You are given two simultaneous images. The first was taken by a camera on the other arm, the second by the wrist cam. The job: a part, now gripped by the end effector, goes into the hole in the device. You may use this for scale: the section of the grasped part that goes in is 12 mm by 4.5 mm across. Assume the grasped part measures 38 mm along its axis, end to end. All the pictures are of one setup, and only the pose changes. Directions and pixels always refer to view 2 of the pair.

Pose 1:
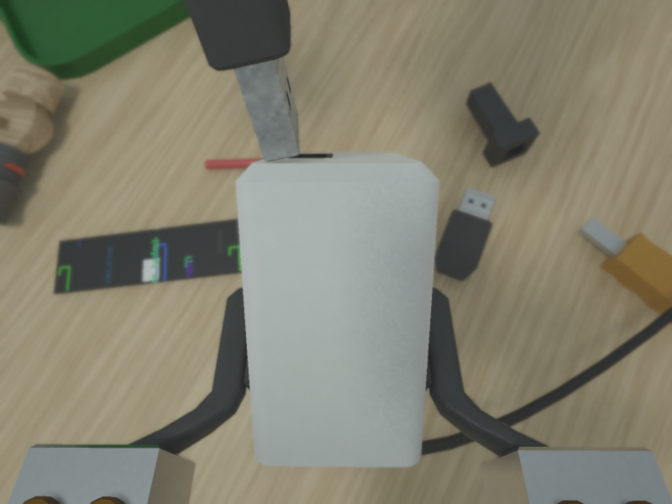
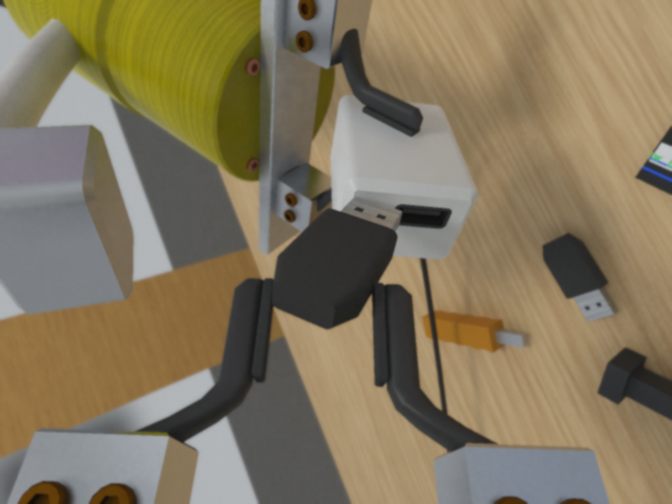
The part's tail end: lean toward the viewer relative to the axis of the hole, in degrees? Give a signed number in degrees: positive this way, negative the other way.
21
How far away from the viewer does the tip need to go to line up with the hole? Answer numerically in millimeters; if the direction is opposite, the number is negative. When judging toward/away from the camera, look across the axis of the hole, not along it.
7.7
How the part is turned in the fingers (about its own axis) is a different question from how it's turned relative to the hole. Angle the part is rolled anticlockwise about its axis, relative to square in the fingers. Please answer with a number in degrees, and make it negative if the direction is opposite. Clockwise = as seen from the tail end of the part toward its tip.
-5
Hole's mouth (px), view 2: (421, 216)
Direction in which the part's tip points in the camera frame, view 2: [0.41, -0.48, 0.77]

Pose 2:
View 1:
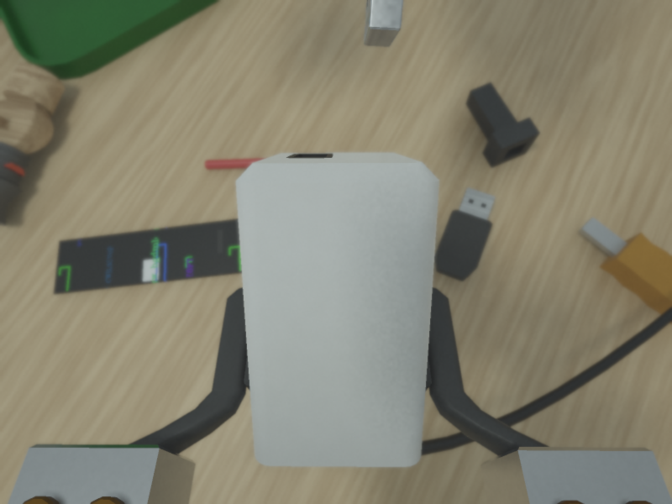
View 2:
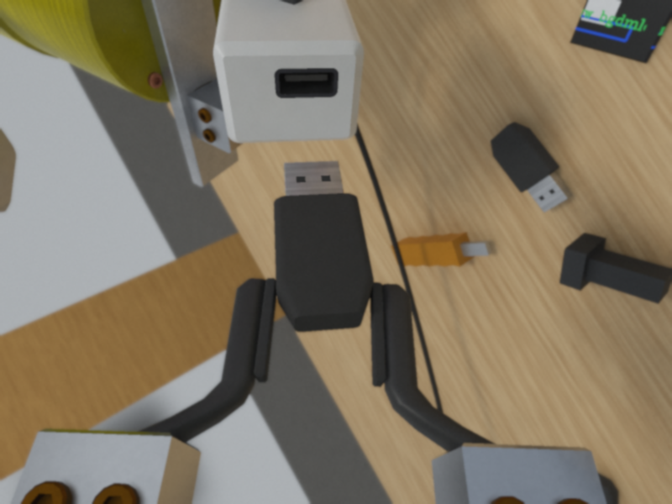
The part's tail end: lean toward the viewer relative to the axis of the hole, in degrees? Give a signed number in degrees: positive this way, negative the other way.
-3
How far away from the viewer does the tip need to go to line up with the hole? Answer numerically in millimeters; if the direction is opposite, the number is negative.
-10.7
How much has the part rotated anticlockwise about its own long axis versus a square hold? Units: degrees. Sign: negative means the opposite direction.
0
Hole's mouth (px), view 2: (306, 83)
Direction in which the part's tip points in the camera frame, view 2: [-0.11, -0.79, 0.60]

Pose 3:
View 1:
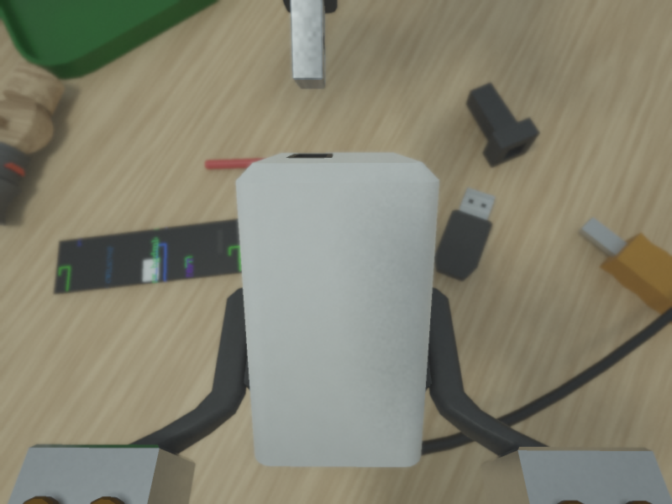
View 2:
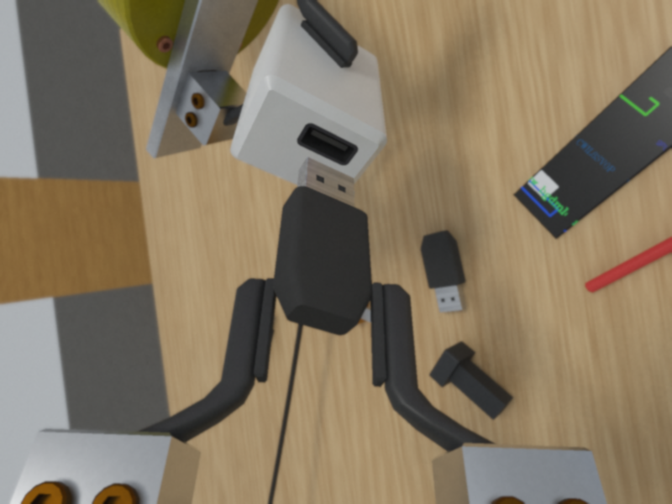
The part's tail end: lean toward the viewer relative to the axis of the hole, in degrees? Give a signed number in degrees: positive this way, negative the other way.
0
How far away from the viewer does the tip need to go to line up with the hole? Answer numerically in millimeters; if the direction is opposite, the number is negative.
0.0
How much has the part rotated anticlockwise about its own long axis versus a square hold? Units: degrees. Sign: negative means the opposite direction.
-27
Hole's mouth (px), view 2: (327, 145)
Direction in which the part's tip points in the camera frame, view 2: [0.01, -0.76, 0.64]
